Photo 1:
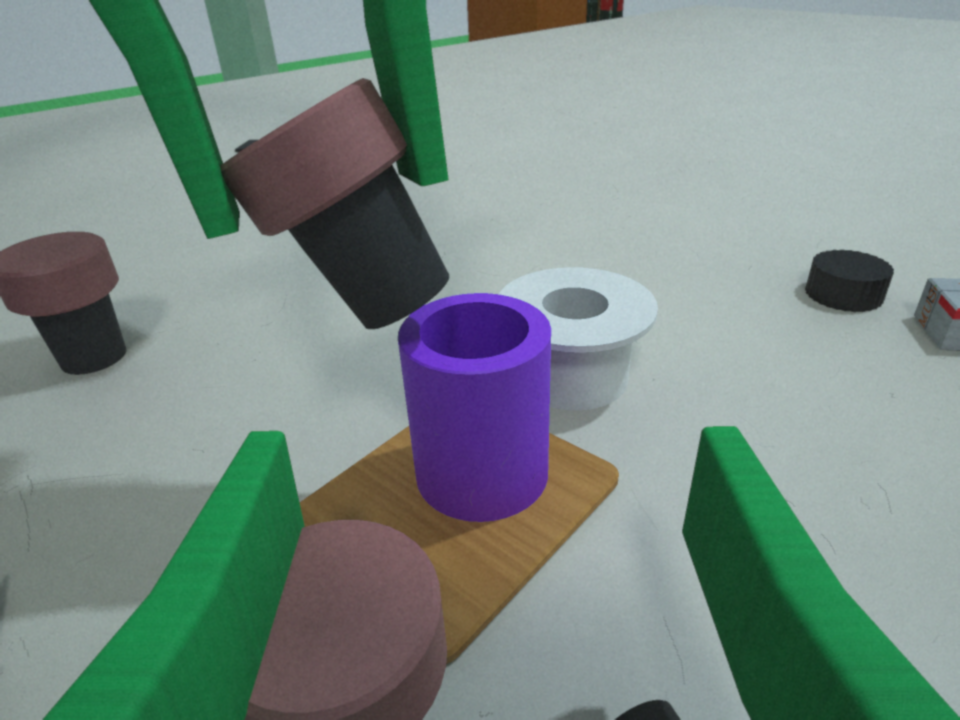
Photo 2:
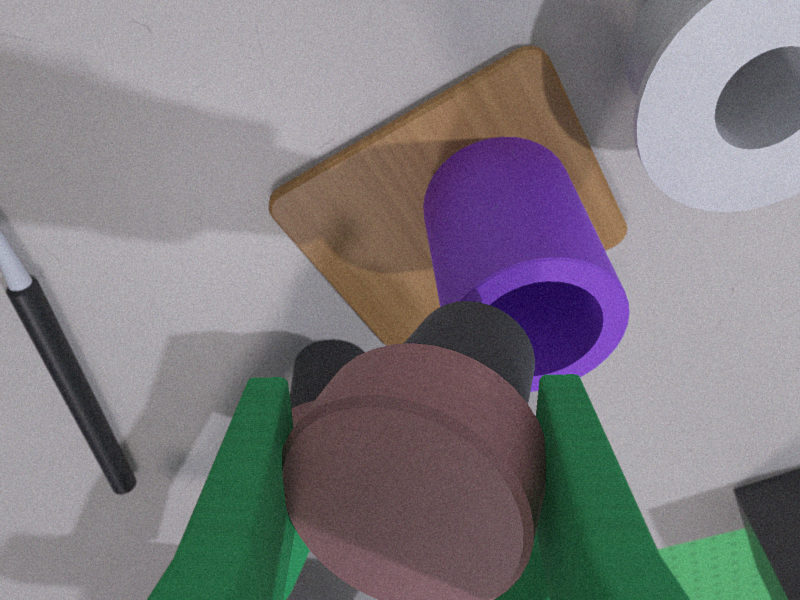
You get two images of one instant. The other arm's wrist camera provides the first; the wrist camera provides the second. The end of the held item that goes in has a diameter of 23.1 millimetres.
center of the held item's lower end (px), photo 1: (406,299)
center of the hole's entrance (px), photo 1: (474,328)
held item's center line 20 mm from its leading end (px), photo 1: (351,215)
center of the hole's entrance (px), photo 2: (538,331)
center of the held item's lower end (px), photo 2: (473,356)
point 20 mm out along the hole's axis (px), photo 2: (566,418)
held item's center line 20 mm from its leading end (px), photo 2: (440,424)
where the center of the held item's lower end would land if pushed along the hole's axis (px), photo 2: (465,323)
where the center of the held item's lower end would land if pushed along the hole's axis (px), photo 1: (410,334)
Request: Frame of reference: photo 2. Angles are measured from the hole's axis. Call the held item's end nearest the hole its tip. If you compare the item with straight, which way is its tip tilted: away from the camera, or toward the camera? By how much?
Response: Away from the camera, 21 degrees
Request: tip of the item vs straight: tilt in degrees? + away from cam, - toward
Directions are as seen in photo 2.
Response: +21°
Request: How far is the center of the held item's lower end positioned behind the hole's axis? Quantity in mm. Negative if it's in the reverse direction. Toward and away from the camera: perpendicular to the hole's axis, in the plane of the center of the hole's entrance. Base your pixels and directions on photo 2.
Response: -7
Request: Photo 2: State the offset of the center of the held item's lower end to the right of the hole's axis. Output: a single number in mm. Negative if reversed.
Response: -12
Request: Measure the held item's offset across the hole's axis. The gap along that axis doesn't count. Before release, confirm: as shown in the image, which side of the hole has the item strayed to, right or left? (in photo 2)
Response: Left
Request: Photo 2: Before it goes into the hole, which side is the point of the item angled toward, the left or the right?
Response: It's angled toward the right.
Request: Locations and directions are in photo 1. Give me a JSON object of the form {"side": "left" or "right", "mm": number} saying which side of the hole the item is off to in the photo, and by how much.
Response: {"side": "left", "mm": 14}
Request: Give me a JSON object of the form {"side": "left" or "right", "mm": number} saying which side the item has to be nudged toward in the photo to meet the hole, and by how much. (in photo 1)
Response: {"side": "right", "mm": 14}
